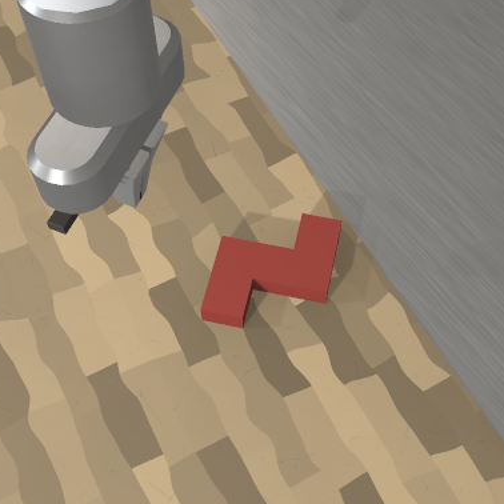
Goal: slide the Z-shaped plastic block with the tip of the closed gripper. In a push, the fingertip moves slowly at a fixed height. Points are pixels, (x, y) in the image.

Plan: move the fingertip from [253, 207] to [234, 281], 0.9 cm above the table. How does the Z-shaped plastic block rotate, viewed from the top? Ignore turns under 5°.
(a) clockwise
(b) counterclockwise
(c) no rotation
b
